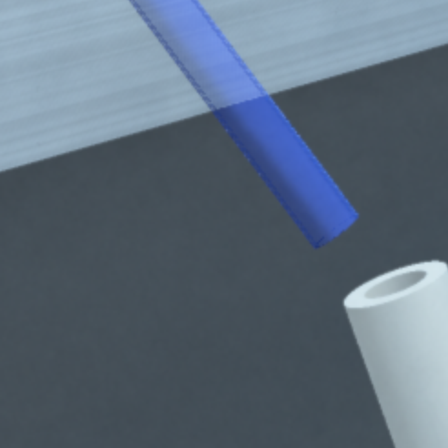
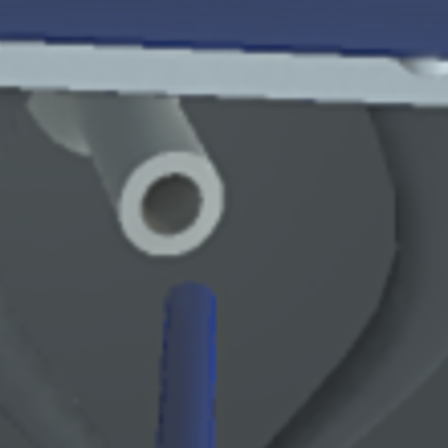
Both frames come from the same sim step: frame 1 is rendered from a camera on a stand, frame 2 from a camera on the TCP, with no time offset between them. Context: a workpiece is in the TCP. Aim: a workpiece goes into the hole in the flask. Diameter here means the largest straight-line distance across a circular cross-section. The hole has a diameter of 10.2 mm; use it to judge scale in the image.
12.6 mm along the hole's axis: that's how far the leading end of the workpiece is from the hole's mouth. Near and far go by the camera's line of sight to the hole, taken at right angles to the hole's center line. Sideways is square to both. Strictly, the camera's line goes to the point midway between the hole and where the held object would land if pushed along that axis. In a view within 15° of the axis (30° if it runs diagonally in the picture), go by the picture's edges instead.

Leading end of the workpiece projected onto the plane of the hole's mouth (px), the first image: (364, 309)
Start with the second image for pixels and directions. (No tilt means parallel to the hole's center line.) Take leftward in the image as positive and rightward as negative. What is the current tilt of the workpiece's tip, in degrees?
-17°
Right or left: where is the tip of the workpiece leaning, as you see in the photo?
right
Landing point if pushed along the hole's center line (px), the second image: (171, 262)
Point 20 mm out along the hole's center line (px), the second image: (204, 271)
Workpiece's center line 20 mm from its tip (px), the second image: (187, 391)
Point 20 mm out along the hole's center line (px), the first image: (352, 162)
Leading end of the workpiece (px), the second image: (190, 303)
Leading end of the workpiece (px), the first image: (336, 231)
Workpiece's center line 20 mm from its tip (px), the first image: (256, 124)
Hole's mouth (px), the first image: (395, 284)
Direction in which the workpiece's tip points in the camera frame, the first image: [0.59, 0.80, 0.03]
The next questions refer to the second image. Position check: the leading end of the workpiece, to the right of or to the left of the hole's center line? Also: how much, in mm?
4.0 mm left
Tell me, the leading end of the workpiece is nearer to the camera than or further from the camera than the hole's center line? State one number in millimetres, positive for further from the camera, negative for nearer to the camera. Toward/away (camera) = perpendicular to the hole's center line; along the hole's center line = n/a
8.7
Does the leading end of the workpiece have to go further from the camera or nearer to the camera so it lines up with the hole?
Nearer
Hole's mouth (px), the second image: (171, 205)
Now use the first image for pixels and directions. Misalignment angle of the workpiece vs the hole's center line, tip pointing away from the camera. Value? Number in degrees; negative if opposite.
-4
